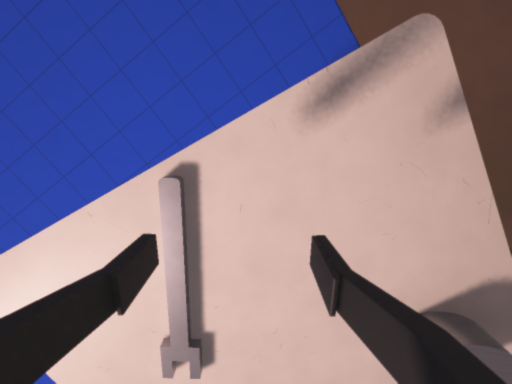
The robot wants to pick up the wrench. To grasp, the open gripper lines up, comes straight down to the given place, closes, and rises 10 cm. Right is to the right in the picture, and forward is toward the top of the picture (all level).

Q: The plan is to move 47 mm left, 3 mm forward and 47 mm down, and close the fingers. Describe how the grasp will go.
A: The fingers miss it, and close on air.

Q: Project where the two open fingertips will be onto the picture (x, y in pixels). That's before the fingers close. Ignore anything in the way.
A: [115, 211] and [227, 212]

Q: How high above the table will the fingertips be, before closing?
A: 17 mm
